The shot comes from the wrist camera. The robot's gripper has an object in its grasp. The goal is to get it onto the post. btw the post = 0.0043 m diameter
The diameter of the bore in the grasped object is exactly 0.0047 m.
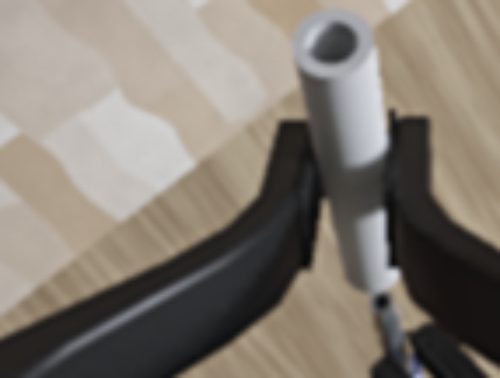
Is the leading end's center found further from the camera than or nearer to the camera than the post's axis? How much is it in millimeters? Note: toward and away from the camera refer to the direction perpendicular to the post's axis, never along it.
1.1 mm further
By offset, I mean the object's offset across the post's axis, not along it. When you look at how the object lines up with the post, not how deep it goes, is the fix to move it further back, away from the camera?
No
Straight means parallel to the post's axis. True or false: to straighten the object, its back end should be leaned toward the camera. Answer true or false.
false
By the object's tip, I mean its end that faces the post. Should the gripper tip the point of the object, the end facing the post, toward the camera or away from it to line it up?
Toward the camera
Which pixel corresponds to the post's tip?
(381, 301)
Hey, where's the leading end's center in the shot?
(371, 266)
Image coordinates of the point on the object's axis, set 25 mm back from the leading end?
(355, 174)
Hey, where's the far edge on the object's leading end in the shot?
(364, 240)
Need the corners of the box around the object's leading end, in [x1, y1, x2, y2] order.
[342, 239, 400, 294]
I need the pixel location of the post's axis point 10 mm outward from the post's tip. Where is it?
(372, 270)
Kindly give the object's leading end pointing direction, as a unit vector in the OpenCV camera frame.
[0.02, 0.52, 0.85]
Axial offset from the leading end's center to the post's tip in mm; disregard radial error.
8.8 mm
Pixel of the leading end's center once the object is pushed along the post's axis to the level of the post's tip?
(379, 294)
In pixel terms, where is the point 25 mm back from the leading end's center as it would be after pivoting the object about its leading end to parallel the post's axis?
(344, 169)
